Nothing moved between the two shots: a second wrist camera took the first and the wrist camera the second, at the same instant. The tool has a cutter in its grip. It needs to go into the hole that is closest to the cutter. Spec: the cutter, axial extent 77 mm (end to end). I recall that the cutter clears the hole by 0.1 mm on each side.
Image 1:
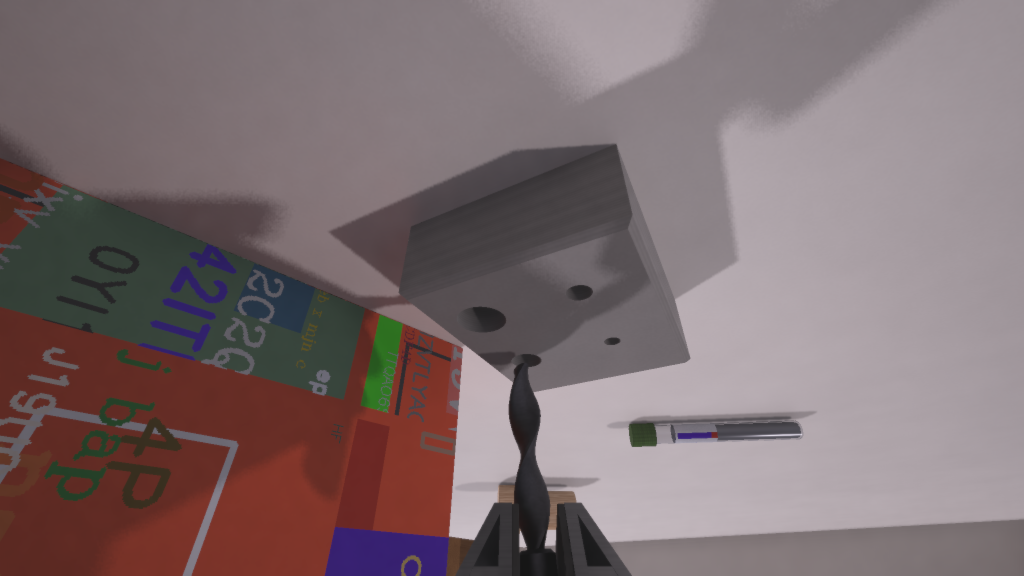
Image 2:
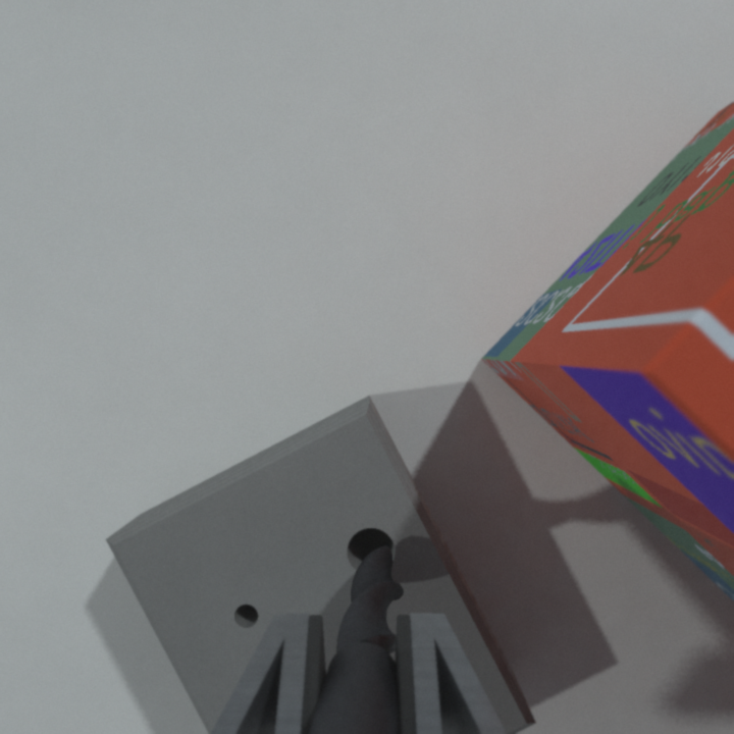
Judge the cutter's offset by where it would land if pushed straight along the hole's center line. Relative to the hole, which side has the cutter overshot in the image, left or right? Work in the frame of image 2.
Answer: Right
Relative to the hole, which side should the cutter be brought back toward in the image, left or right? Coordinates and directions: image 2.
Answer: Left
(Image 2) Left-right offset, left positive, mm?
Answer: -1.6 mm
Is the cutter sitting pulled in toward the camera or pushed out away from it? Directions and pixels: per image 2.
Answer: Pushed out away from the camera, 2.1 mm.
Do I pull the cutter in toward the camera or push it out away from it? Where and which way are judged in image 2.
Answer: Pull it in toward the camera, 2.1 mm.
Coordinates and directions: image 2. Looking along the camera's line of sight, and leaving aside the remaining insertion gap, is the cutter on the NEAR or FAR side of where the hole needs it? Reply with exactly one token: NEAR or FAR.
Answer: FAR
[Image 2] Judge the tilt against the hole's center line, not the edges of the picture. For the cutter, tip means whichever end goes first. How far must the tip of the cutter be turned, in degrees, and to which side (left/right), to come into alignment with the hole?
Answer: 4 degrees, left
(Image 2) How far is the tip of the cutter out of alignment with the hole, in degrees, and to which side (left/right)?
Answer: 4 degrees, right
